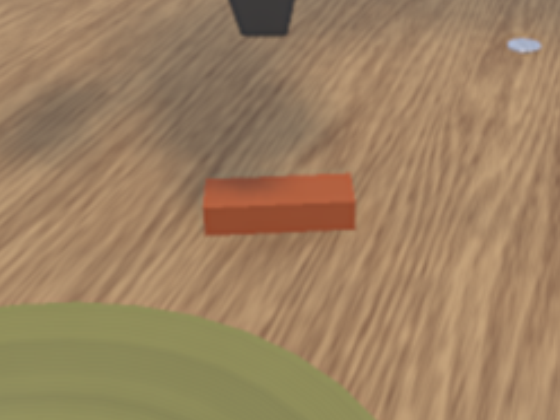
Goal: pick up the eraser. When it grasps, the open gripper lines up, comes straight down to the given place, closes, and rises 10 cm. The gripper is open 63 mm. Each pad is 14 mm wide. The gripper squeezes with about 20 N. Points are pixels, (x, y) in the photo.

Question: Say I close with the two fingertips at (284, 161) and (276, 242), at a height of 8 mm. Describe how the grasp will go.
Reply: It's held firmly, and lifts cleanly.
